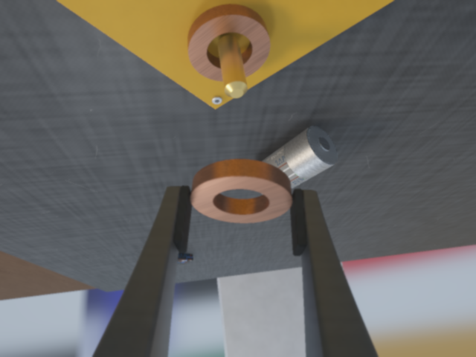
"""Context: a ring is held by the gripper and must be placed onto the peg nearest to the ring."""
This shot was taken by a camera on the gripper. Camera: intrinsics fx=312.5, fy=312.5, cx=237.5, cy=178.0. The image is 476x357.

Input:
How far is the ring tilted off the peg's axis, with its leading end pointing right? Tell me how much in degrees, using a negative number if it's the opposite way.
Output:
9

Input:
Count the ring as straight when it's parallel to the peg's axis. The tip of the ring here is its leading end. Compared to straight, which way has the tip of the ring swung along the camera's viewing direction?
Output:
Away from the camera

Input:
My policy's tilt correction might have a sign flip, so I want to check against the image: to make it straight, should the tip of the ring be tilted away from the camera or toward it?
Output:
The tip should be tilted toward the camera.

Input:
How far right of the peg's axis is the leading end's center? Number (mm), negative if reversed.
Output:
-3.1

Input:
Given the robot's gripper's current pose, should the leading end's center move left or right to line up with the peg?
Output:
right

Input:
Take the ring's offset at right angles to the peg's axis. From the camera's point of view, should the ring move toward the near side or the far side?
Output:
Toward the near side.
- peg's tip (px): [236, 93]
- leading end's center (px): [241, 186]
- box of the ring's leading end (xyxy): [192, 158, 290, 207]
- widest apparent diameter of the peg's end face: 13 px
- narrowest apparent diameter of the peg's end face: 9 px
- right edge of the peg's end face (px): [243, 92]
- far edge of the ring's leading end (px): [244, 207]
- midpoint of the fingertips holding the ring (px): [241, 193]
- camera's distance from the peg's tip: 10.3 cm
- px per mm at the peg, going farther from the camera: 2.1
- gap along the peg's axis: 30.4 mm
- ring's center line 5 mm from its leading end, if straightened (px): [244, 202]
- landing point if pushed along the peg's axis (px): [228, 103]
